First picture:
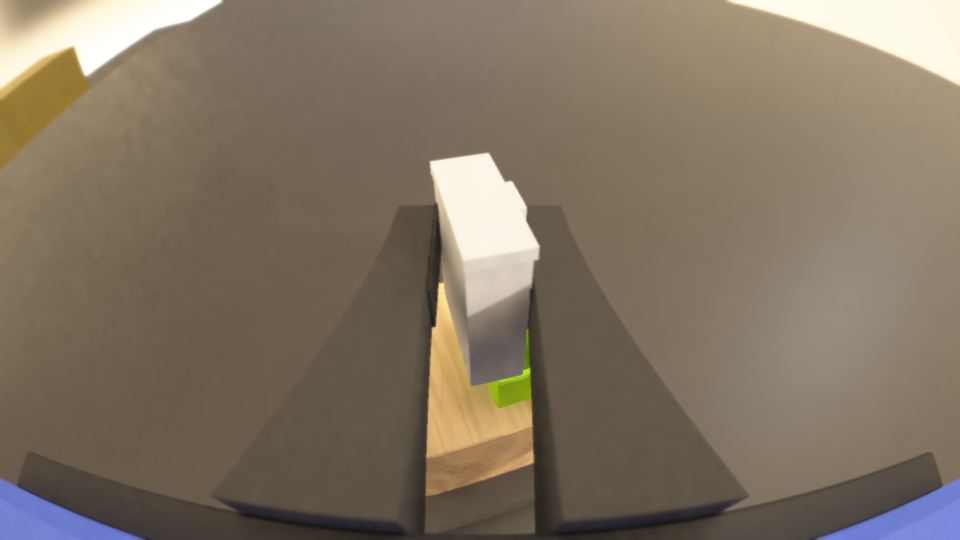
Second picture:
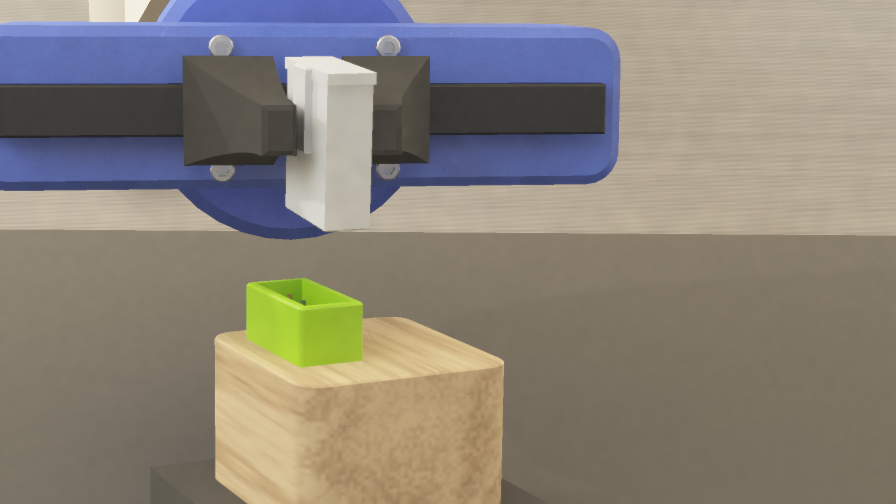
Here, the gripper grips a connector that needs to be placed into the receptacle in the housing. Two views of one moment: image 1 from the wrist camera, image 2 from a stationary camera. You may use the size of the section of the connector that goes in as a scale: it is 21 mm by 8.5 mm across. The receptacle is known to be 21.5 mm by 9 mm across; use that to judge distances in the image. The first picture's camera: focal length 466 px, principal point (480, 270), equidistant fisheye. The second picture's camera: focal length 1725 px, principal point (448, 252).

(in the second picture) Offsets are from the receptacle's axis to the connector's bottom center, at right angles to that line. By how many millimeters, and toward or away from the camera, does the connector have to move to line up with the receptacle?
10 mm toward the camera.
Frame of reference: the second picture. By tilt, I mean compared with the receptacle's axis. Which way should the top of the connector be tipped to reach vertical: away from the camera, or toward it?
away
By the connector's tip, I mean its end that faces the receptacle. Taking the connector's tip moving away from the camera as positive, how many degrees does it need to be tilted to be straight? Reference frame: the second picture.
-3°
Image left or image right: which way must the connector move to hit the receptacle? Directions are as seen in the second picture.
Image left
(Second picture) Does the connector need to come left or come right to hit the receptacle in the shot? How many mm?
Left, 4 mm
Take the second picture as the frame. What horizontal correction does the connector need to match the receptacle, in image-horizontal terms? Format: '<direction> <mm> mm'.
left 4 mm
